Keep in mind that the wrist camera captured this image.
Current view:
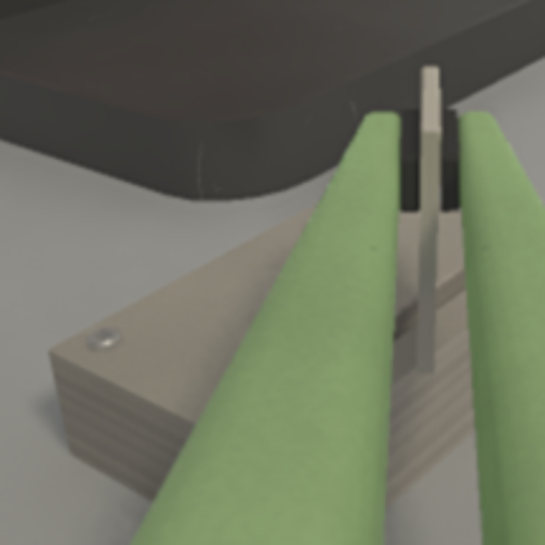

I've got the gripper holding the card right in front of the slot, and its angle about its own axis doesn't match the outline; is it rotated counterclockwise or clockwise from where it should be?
It's rotated 38° counterclockwise from where it should be.
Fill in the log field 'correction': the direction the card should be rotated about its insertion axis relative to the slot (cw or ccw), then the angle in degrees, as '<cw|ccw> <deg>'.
cw 38
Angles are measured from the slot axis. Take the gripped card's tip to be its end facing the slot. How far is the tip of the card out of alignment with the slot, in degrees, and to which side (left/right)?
4 degrees, left
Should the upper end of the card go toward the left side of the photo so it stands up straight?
Yes
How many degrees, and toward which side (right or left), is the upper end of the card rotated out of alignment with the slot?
4° to the right
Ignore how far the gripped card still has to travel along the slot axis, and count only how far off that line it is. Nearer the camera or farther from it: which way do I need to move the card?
Farther from it.
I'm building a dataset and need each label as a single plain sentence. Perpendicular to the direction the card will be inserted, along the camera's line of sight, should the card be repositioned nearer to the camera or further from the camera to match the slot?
It should be repositioned further from the camera.
